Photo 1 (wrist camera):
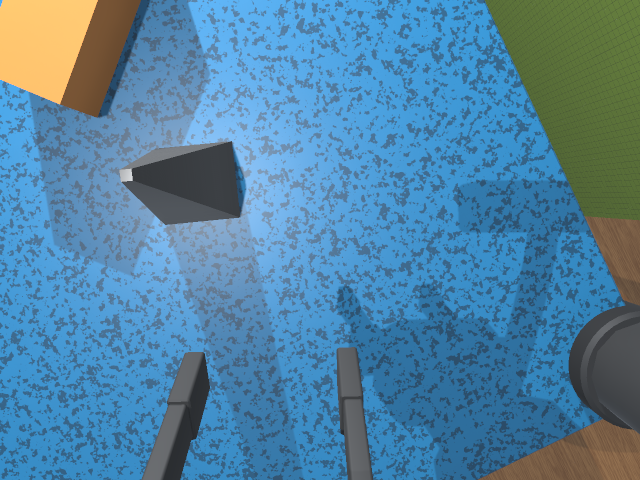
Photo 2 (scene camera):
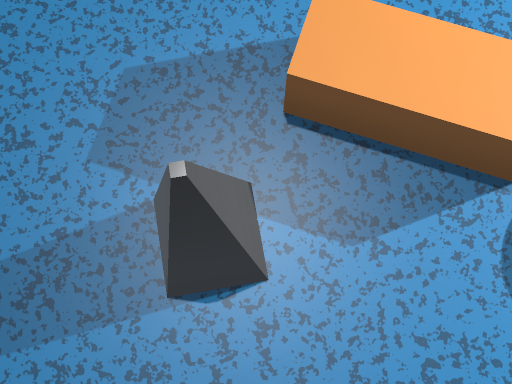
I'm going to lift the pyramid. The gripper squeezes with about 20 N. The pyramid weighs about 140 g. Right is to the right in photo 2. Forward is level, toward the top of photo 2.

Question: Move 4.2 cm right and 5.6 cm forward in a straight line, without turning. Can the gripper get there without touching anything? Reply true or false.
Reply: true
